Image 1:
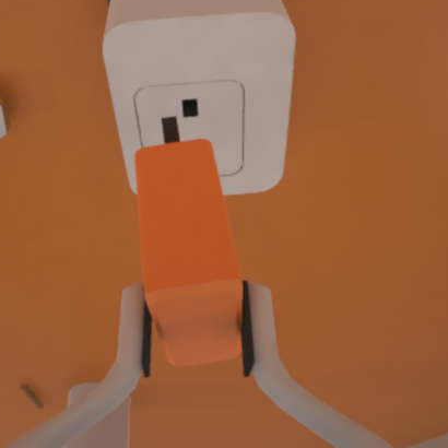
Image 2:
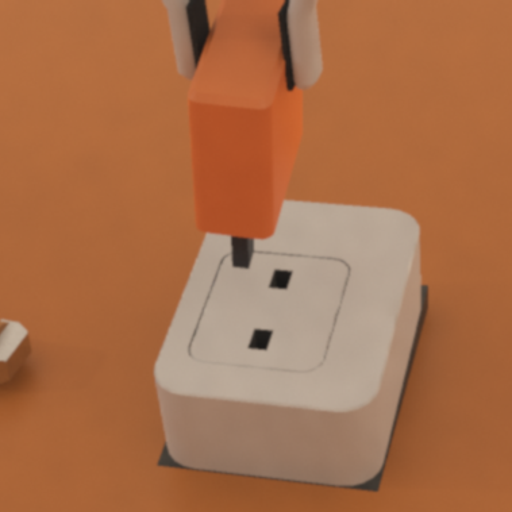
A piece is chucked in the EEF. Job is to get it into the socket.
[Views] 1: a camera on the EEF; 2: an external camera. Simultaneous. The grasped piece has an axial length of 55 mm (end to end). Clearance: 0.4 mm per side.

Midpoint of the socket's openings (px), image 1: (192, 134)
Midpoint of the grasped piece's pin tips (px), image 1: (174, 152)
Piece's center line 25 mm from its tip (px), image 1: (184, 224)
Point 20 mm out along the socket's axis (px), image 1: (195, 181)
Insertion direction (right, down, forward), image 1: [-0.03, -0.65, 0.76]
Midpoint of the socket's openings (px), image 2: (270, 308)
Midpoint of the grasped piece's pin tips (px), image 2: (252, 229)
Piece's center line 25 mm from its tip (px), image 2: (249, 149)
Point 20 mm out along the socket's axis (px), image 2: (264, 246)
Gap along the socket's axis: 16.9 mm
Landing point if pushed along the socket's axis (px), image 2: (258, 282)
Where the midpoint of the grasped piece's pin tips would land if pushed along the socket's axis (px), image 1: (173, 113)
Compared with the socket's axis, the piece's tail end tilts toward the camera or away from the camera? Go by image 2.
Toward
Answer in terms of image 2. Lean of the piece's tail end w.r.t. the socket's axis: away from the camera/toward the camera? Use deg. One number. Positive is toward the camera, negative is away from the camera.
+3
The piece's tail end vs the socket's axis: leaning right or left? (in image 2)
Right
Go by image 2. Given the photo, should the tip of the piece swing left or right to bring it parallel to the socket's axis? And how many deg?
4 degrees right
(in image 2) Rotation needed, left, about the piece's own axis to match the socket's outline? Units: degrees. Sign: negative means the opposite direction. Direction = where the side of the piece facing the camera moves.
+2
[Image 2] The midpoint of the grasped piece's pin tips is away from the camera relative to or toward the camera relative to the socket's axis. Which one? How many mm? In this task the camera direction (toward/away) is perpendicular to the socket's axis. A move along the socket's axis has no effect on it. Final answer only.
10.4 mm away
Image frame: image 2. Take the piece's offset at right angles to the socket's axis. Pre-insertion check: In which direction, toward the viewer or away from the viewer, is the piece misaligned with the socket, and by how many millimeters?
Away from the viewer, 10.4 mm
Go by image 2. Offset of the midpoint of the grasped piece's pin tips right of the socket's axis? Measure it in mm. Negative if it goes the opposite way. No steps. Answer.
-2.4
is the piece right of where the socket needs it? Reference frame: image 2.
no
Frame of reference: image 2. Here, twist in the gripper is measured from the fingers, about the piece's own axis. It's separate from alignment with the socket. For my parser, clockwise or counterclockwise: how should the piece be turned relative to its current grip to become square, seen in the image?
clockwise
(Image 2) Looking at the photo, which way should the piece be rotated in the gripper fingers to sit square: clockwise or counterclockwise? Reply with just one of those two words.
clockwise
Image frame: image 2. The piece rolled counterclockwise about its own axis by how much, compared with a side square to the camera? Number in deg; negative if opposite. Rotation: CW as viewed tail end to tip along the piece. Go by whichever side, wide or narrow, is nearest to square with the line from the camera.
-12
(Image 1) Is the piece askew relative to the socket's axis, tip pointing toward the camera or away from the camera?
Toward
